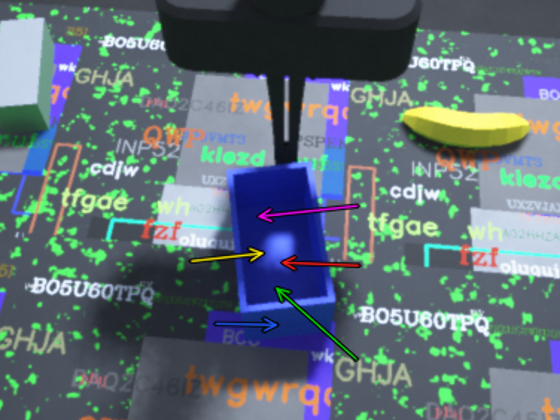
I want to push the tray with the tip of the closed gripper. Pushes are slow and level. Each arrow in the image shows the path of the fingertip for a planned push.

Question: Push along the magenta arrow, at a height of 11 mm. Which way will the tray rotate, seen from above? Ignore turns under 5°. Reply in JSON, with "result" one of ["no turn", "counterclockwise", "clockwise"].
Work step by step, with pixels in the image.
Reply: The push goes from (357, 206) to (259, 216).
In the image, it goes mostly left.
The center of mass is at (278, 253). Projected to the push's height, it's at (278, 259).
The push's line passes above the center of mass.
Pushing left, above the center of mass, turns it counterclockwise.
Answer: {"result": "counterclockwise"}
